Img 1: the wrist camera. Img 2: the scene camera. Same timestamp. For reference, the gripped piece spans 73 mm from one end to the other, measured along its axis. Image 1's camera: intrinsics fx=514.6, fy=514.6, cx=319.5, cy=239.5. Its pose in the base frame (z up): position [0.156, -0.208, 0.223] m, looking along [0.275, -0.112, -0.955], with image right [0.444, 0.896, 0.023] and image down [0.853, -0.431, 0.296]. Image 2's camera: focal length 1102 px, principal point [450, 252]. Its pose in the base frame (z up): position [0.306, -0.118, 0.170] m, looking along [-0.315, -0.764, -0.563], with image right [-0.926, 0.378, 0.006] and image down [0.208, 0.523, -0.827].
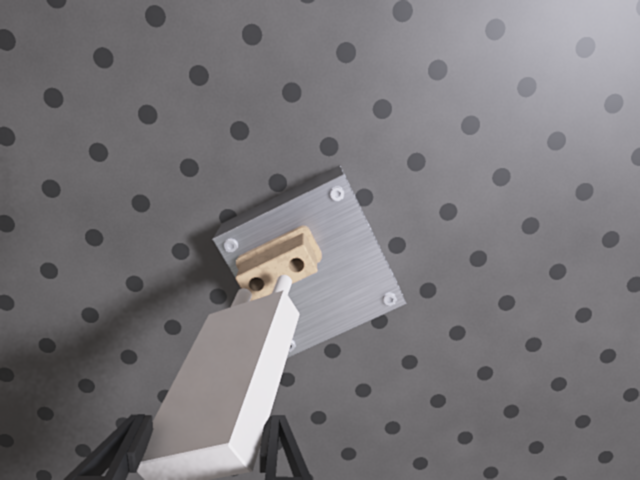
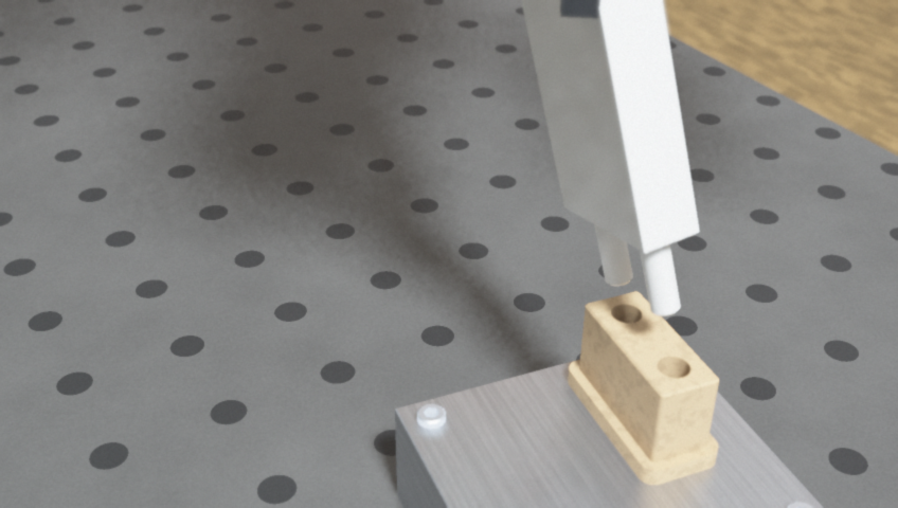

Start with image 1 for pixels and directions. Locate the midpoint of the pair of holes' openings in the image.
[276, 274]
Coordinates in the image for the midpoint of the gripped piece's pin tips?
[264, 286]
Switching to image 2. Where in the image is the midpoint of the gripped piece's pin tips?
[642, 295]
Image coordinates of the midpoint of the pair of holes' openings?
[649, 339]
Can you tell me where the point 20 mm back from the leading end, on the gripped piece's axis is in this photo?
[623, 194]
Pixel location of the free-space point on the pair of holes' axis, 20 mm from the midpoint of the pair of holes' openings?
[662, 249]
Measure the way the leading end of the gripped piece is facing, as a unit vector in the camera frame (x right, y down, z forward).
[0.23, 0.90, 0.37]
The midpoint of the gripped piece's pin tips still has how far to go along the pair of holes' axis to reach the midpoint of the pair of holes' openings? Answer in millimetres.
7 mm
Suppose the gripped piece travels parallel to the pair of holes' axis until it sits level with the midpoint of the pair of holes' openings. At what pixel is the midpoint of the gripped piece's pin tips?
[638, 326]
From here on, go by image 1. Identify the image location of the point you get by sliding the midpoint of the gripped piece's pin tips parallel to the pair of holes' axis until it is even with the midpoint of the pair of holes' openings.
[266, 279]
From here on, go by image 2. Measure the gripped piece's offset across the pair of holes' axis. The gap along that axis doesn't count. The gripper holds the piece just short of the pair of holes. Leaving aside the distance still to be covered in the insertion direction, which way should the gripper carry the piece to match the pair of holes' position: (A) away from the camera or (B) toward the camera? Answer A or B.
B
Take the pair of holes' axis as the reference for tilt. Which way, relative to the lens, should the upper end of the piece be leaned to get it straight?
Toward the lens
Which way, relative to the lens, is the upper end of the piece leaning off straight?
Away from the lens
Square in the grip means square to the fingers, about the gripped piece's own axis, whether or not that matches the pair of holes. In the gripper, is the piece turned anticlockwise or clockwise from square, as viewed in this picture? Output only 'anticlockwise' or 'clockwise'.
anticlockwise
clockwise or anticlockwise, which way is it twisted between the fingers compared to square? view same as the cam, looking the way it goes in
anticlockwise
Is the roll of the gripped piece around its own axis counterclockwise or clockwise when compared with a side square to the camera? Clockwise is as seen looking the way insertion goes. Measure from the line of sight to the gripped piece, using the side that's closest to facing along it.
Counterclockwise
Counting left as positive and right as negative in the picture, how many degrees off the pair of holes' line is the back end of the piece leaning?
16°
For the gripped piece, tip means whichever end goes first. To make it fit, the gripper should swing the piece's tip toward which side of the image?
Left
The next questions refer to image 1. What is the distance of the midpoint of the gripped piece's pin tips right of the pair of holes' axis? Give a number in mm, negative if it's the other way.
-3
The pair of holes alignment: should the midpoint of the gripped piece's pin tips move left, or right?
Right
